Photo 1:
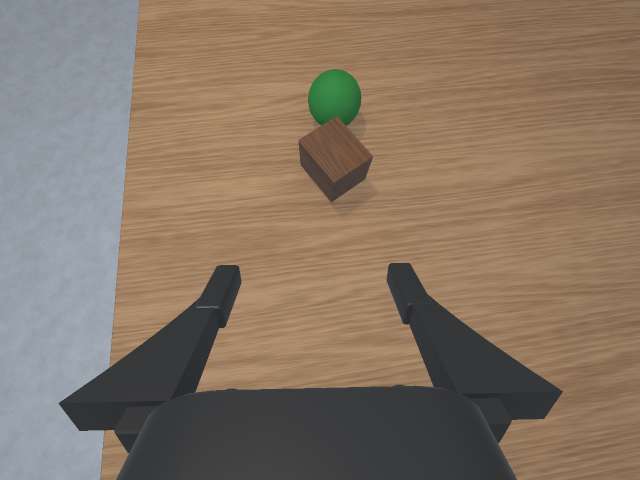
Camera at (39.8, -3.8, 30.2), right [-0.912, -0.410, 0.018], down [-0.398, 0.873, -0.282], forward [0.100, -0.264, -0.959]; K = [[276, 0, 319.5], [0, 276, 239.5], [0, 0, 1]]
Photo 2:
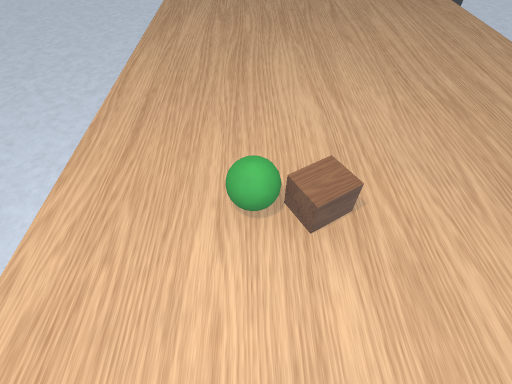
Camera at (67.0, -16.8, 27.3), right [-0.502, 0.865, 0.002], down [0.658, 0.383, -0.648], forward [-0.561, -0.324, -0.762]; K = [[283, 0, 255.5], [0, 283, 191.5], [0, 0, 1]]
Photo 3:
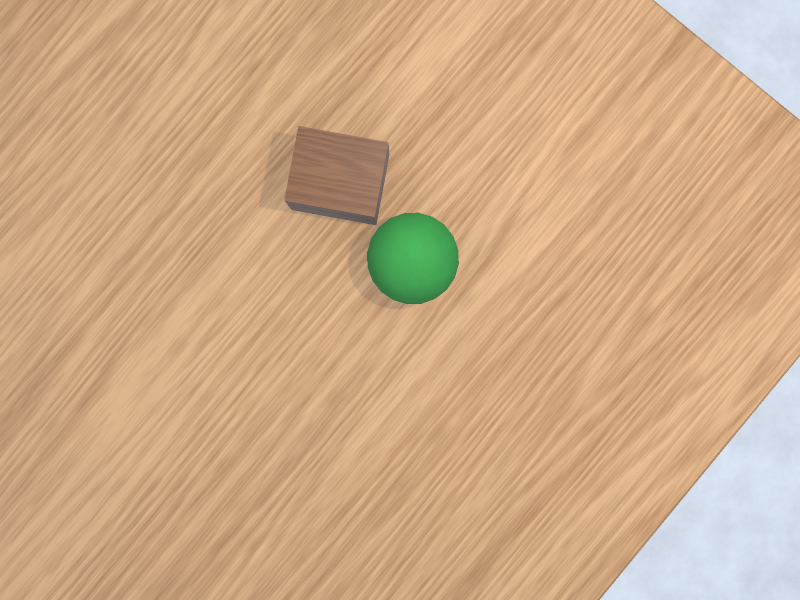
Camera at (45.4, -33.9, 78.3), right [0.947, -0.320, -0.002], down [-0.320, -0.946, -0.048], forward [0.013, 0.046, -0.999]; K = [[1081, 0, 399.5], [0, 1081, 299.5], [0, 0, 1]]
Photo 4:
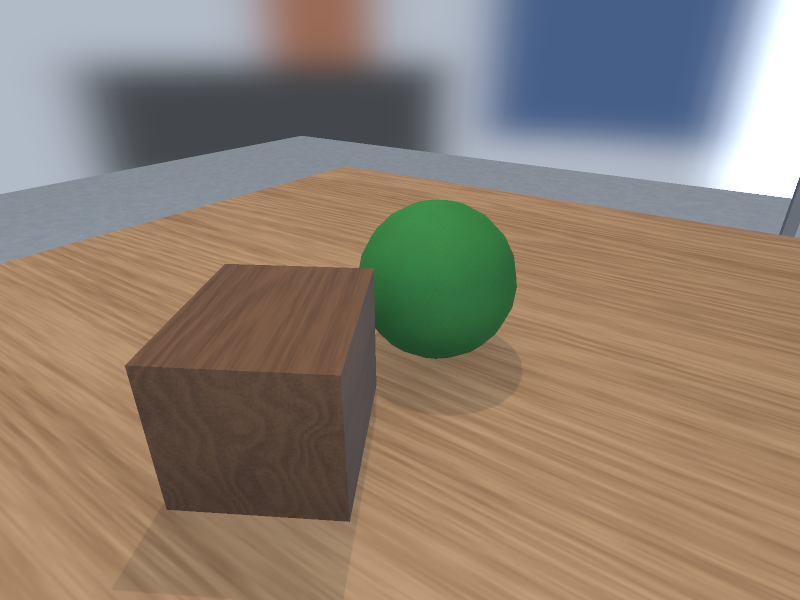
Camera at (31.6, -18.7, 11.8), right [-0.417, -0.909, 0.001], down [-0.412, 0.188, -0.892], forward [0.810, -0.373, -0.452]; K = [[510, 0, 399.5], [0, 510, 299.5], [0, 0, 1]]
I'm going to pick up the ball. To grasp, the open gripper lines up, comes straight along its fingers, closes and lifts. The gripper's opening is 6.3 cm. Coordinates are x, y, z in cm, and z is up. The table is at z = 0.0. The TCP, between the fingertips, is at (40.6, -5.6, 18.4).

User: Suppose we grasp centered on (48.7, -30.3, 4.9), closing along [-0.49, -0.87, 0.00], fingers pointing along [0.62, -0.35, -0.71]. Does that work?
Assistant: No

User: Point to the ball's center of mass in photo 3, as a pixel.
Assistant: (412, 258)
